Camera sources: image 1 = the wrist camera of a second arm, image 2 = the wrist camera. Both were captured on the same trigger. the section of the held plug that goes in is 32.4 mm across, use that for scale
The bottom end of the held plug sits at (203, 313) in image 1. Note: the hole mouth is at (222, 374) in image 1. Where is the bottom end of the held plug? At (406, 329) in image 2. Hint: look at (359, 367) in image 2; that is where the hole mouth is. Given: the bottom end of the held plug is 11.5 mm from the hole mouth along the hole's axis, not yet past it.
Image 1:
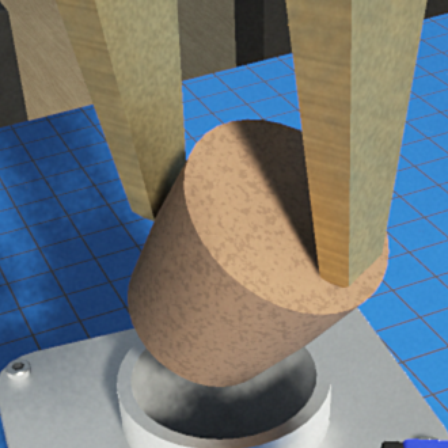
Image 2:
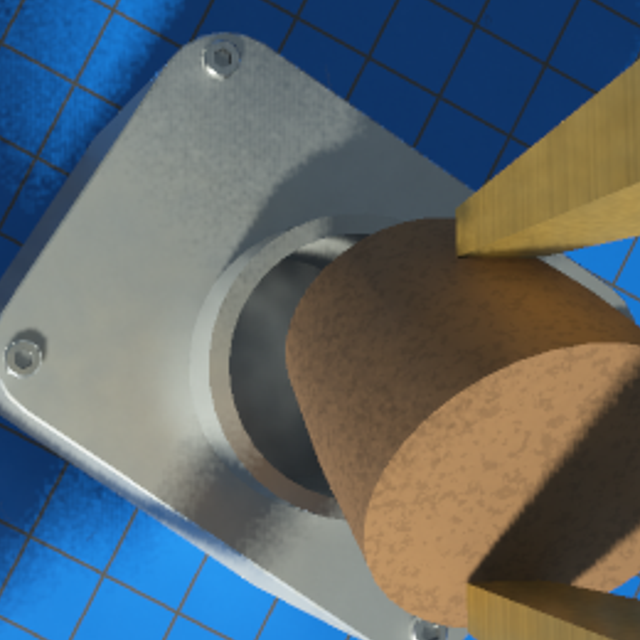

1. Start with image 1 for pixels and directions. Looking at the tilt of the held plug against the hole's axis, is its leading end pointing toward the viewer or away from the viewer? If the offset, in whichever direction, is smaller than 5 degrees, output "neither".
Away
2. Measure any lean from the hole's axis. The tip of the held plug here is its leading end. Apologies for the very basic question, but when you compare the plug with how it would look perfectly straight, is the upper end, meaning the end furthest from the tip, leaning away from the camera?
No
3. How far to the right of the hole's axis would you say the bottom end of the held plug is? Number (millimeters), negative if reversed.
-2.8
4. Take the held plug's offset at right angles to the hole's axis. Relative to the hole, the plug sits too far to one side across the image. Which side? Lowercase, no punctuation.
left
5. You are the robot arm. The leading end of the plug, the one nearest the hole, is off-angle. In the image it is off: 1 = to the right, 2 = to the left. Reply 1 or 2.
2
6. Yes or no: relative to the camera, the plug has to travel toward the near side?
Yes
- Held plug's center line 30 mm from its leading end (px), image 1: (289, 213)
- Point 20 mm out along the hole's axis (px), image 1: (218, 282)
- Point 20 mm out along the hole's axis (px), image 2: (436, 364)
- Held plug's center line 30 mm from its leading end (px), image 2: (542, 496)
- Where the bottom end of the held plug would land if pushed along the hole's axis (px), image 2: (364, 333)
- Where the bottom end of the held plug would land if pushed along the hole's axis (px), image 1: (206, 364)
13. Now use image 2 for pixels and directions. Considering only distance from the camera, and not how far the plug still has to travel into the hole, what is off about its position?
It is too far from the camera
